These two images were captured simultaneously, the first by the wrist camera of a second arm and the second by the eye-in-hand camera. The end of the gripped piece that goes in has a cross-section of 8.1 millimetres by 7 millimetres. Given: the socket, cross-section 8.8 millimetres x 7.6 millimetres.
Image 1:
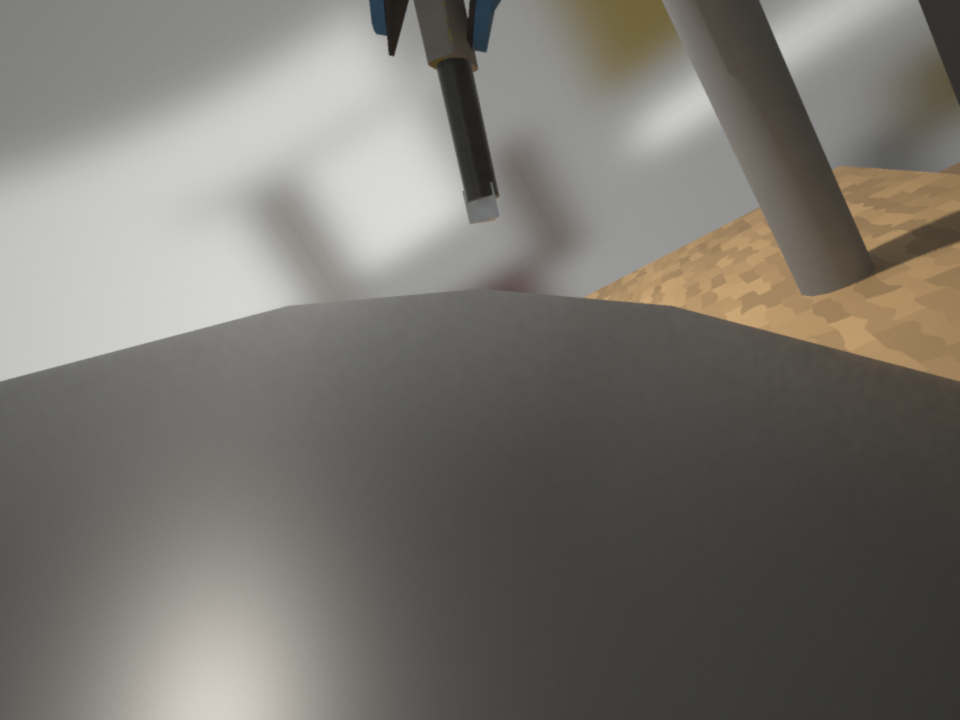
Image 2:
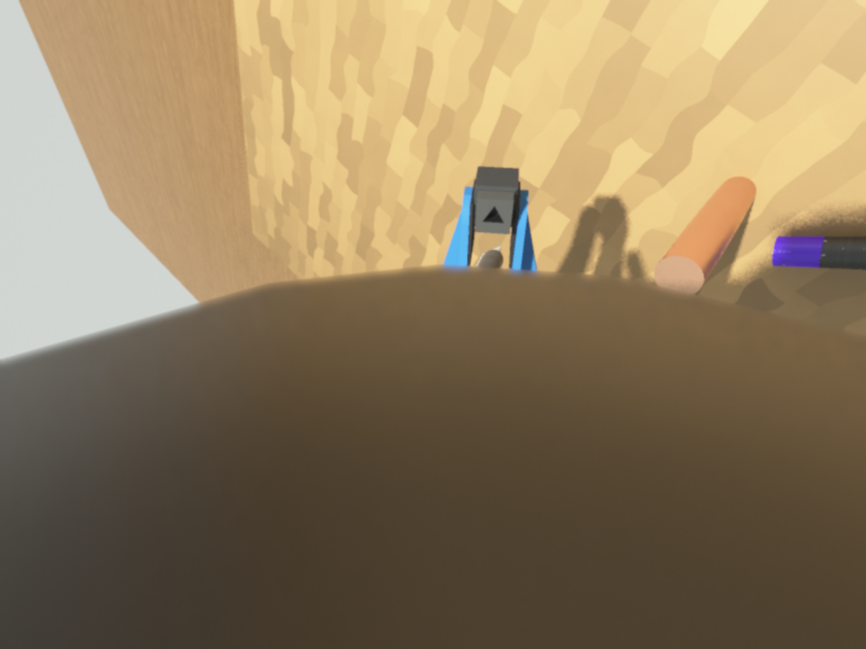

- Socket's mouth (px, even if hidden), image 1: (480, 315)
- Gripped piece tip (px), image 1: (487, 220)
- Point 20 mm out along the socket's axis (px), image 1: (480, 235)
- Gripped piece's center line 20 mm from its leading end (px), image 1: (469, 136)
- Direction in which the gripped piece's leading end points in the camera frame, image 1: [0.22, 0.96, 0.17]
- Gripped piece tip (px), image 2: (495, 254)
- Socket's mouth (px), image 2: (493, 217)
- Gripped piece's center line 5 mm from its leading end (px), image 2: (491, 262)
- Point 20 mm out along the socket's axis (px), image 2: (490, 247)
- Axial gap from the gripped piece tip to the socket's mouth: 23.6 mm
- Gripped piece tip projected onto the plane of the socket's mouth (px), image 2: (498, 217)
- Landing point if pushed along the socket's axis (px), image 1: (487, 315)
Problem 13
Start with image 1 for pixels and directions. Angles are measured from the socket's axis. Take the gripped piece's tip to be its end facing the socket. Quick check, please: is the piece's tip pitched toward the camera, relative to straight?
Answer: Yes
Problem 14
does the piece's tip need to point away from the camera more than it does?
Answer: yes
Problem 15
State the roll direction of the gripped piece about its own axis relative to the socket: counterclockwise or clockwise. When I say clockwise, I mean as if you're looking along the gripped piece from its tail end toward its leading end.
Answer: Clockwise
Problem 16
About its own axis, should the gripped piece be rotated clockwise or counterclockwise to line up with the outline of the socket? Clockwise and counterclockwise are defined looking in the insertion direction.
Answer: Counterclockwise
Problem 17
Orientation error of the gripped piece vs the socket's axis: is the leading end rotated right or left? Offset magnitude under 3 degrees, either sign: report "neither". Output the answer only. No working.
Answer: Right
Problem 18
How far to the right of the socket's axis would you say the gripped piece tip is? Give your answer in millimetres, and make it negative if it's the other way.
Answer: 2.0
